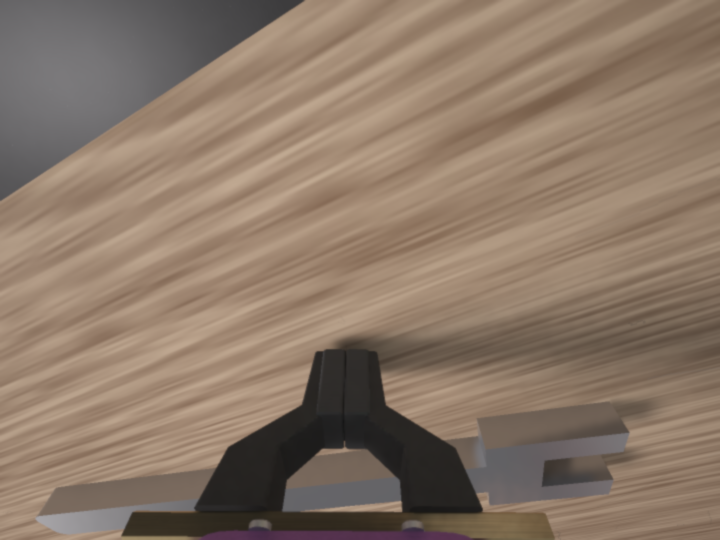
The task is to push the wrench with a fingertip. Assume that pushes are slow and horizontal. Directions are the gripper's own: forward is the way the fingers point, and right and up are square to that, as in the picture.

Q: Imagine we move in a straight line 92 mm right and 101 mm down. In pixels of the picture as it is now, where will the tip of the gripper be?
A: [523, 494]

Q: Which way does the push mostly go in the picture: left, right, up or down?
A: right

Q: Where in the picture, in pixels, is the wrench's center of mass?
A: [328, 481]

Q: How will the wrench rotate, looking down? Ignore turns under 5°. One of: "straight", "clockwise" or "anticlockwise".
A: clockwise
